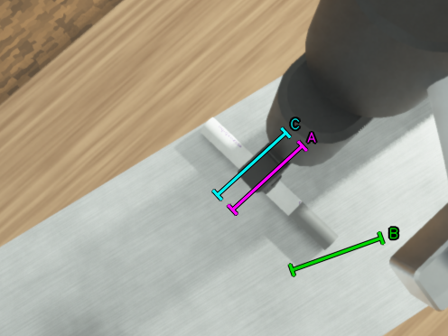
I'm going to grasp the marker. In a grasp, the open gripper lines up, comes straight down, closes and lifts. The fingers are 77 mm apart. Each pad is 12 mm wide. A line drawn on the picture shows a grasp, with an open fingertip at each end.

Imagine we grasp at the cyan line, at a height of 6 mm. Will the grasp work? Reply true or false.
true
